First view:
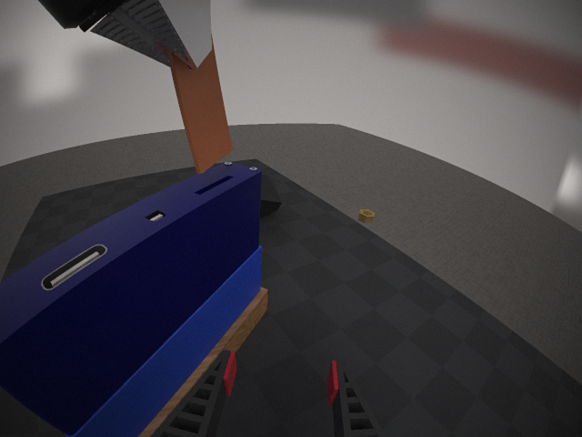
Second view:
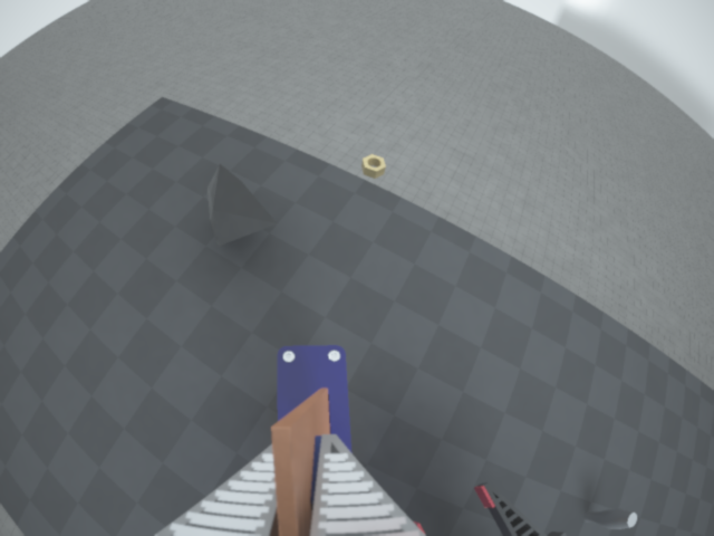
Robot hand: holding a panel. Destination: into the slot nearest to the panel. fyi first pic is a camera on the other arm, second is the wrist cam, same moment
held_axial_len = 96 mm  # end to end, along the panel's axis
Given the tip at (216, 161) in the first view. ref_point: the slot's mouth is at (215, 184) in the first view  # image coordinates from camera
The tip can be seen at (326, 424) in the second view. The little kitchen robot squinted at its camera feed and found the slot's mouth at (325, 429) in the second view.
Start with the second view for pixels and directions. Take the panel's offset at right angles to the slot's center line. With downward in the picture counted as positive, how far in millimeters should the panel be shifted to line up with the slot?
+1.5 mm
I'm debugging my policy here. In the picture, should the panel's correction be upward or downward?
Downward
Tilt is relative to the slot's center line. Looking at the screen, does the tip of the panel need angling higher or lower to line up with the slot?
Lower
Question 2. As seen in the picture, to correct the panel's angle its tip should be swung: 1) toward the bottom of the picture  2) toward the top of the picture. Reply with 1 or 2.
1
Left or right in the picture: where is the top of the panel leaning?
Left
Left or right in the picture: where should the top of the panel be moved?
Right
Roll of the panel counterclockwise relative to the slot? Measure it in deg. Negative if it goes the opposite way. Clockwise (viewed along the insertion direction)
0.0
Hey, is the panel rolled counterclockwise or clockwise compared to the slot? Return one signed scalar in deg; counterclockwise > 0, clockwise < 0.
0.0
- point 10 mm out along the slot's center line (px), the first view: (214, 168)
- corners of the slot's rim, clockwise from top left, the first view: (193, 192), (228, 175), (234, 177), (200, 194)
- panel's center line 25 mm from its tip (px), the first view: (206, 120)
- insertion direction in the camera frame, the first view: [-0.09, 0.87, 0.48]
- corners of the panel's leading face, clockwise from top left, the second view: (320, 388), (327, 388), (331, 459), (324, 459)
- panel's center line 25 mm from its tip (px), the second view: (321, 436)
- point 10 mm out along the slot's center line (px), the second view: (326, 428)
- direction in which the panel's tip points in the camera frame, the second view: [0.01, 0.28, 0.96]
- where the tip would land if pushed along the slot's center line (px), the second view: (324, 426)
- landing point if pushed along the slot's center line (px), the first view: (216, 183)
